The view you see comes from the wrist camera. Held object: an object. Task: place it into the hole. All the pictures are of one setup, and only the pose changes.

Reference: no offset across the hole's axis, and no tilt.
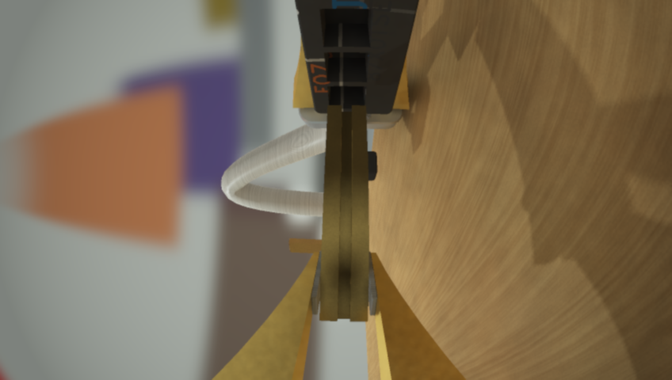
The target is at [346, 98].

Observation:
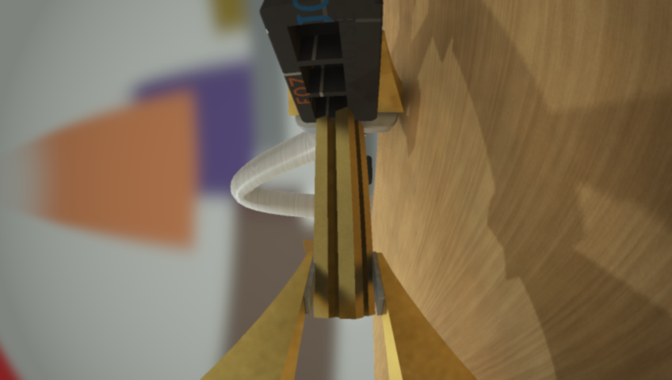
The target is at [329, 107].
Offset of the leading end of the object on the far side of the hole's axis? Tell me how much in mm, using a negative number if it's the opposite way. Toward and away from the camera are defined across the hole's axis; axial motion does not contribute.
1.4
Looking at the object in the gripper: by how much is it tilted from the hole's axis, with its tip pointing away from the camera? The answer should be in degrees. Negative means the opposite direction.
5
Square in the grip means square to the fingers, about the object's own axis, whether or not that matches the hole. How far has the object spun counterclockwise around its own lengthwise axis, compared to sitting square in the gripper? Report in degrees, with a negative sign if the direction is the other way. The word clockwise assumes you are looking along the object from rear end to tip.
29
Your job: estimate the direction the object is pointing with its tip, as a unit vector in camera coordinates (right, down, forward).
[-0.02, -0.92, 0.40]

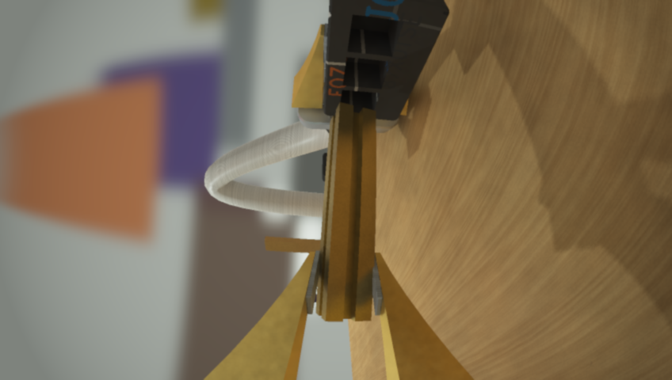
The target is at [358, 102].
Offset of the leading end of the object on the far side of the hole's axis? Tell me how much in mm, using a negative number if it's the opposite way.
-3.3
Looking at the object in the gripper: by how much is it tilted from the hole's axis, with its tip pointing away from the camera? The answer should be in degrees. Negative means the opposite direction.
0
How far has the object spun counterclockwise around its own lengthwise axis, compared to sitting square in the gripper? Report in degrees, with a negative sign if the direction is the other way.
-18
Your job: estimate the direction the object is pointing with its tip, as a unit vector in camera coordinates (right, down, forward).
[0.06, -0.95, 0.31]

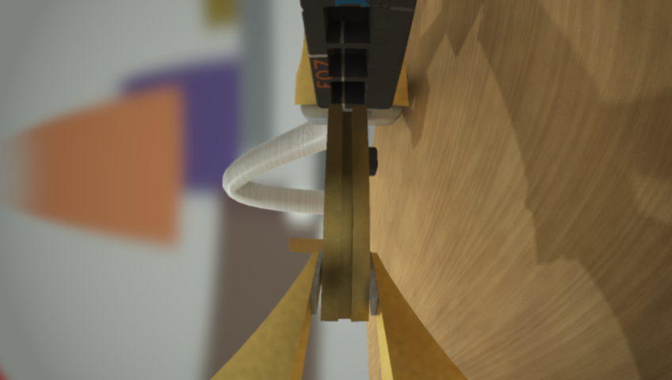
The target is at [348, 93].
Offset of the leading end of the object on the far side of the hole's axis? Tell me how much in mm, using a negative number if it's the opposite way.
-2.3
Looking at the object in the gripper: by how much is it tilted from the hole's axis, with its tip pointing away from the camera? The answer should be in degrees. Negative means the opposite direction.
0
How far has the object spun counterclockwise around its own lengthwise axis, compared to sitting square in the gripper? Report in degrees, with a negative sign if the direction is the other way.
-3
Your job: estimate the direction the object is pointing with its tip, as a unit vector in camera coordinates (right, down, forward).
[0.02, -0.95, 0.31]

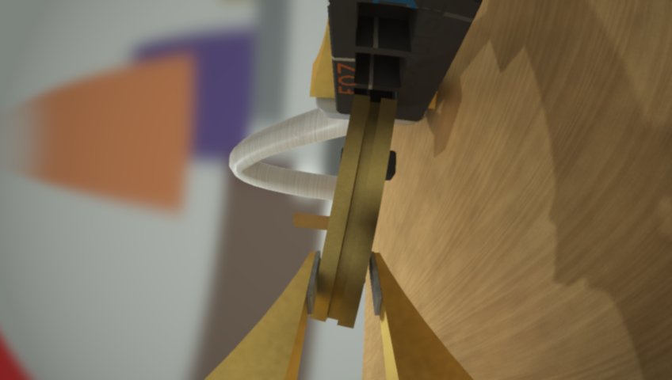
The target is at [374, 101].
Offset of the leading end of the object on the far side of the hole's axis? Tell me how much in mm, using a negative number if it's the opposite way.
-2.1
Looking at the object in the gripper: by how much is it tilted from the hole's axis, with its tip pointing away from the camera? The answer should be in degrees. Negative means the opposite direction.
-6
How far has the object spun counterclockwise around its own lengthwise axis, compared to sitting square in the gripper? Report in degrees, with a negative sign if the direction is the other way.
7
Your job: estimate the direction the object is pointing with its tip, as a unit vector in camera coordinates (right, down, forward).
[0.20, -0.98, 0.10]

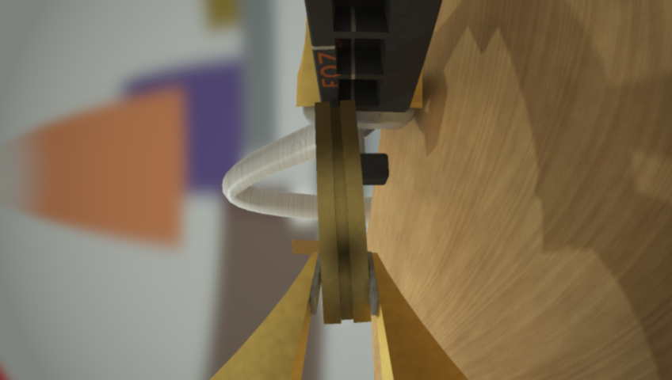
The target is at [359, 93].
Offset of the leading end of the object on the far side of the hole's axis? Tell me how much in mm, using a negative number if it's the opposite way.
10.2
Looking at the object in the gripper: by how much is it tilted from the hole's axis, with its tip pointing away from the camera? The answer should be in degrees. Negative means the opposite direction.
-5
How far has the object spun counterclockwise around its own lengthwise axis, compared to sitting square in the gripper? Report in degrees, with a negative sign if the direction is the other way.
0
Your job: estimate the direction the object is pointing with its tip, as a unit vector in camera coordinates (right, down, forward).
[-0.05, -0.97, 0.23]

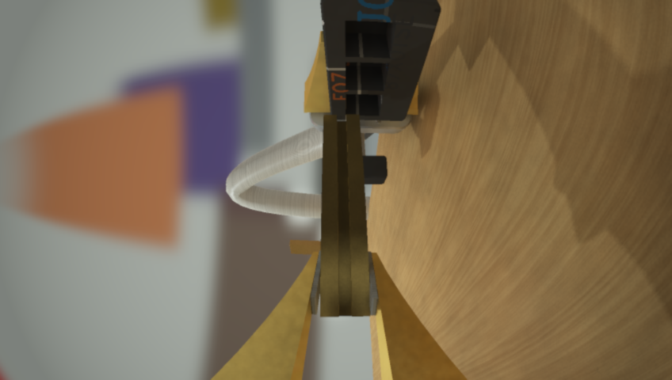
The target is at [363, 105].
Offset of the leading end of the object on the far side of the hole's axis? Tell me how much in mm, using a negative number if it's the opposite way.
4.4
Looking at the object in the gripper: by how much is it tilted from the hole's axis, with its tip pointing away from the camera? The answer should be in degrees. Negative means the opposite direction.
8
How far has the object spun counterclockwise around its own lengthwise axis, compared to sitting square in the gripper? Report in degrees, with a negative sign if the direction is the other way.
0
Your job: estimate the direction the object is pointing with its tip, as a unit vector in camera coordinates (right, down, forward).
[-0.01, -0.90, 0.44]

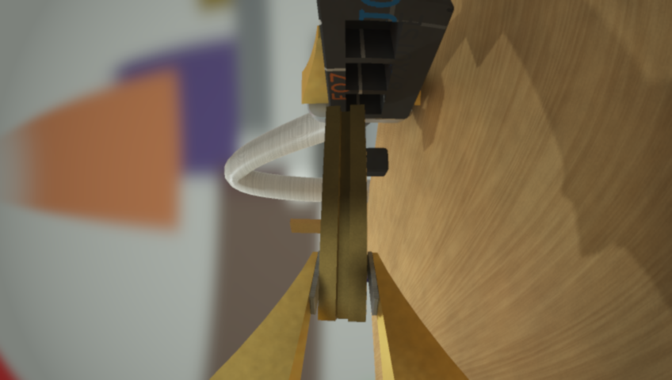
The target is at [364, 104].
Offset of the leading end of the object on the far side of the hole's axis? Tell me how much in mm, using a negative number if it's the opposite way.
0.7
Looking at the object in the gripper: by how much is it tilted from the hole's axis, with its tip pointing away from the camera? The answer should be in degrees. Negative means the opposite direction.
5
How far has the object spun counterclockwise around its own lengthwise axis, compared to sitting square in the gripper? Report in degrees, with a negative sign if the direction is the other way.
5
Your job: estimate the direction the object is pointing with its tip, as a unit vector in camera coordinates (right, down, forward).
[0.02, -0.95, 0.31]
